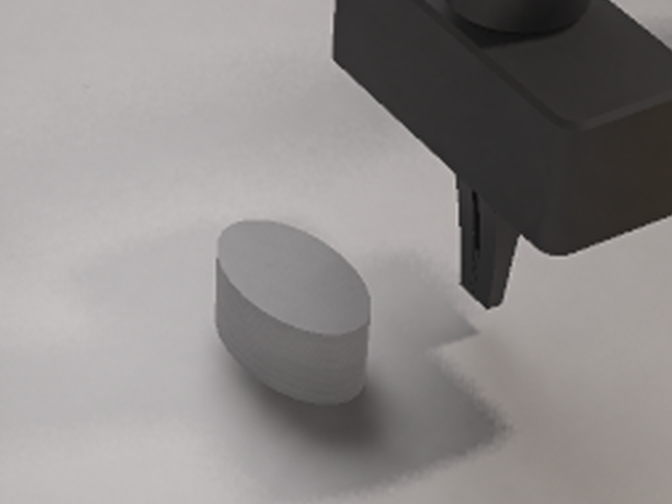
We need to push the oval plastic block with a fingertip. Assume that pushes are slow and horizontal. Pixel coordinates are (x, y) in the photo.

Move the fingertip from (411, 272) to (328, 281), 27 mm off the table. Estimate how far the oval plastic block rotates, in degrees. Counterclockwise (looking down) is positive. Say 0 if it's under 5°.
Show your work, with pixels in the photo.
In the photo, it goes mostly left.
The center of mass is at (291, 310). Projected to the push's height, it's at (292, 286).
The push's line passes through the center of mass.
Pushing left, through the center of mass, slides it with almost no turn.
Answer: 0
